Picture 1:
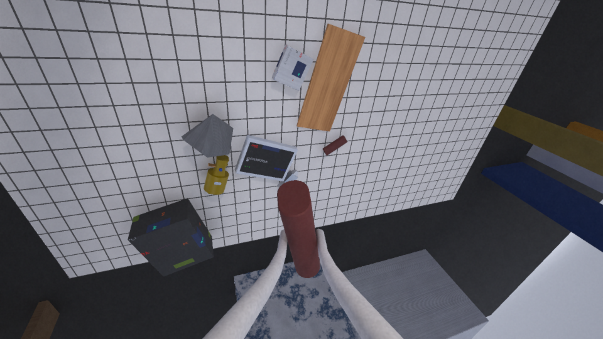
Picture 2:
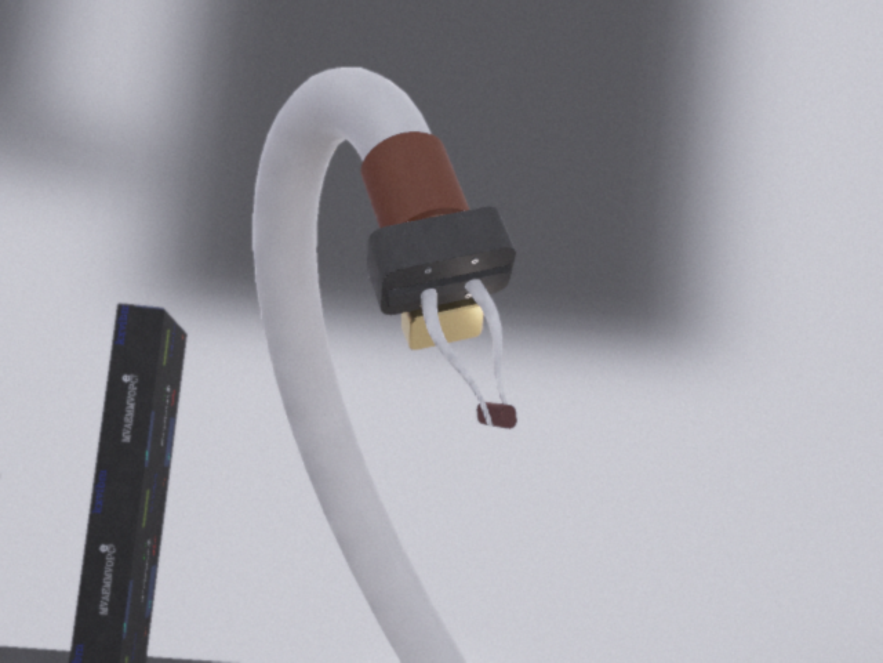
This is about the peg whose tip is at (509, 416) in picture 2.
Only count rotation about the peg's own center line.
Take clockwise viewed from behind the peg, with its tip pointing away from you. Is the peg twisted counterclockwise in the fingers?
Yes

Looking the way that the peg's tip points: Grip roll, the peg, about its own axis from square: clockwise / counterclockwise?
Counterclockwise

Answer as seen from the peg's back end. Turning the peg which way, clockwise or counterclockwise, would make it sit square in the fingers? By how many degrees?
Clockwise, 7°
